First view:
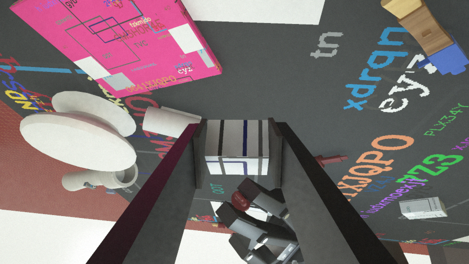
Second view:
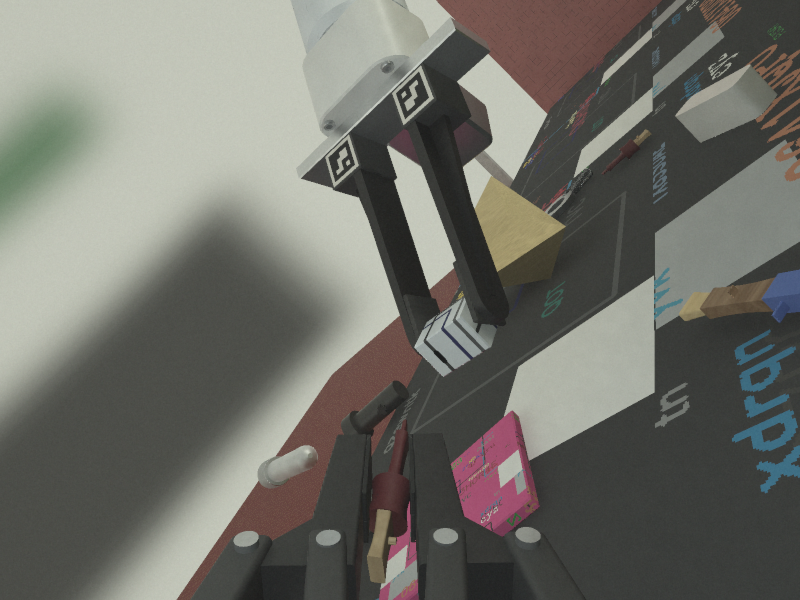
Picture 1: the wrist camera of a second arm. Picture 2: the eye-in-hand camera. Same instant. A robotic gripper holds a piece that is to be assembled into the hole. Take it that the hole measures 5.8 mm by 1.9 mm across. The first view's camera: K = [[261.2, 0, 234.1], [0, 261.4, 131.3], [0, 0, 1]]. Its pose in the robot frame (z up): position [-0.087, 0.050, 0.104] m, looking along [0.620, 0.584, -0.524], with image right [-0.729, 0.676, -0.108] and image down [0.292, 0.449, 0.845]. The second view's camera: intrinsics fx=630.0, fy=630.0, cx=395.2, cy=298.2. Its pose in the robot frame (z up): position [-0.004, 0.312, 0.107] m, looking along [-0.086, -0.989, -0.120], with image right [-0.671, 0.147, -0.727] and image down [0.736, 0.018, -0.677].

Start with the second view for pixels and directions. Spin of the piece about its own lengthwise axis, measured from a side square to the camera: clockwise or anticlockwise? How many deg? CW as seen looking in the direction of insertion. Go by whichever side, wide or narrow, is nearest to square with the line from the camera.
Anticlockwise, 10°
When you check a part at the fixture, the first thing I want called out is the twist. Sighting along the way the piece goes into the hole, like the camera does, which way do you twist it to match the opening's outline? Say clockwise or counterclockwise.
counterclockwise
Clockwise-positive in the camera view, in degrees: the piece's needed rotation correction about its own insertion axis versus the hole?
-45°
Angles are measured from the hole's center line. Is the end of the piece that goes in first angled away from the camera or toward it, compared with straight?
toward
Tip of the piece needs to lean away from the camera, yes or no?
Yes
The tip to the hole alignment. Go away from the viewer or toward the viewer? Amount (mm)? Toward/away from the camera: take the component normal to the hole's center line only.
Away, 5.0 mm
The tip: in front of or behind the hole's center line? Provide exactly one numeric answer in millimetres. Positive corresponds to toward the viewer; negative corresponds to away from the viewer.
5.0
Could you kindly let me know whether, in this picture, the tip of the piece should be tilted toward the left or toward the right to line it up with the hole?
The tip should be tilted toward the right.
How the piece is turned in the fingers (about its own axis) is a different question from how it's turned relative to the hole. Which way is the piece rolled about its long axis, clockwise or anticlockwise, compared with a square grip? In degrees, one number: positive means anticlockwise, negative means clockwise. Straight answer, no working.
2
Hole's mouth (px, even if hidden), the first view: (225, 156)
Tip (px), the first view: (239, 196)
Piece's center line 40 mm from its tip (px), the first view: (241, 203)
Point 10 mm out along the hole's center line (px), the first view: (227, 166)
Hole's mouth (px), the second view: (440, 356)
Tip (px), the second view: (405, 424)
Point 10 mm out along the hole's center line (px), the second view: (432, 375)
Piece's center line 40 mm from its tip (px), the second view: (377, 566)
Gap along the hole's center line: 39.6 mm
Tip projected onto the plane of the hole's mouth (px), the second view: (441, 343)
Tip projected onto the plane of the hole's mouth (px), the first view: (234, 165)
